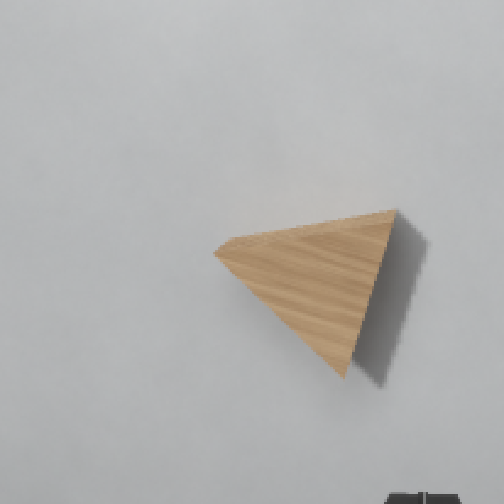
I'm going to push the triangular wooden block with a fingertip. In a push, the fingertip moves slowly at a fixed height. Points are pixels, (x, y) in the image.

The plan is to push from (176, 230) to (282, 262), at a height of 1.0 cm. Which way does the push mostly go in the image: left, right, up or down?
right

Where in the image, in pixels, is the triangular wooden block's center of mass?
(321, 276)

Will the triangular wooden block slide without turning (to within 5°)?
Yes.
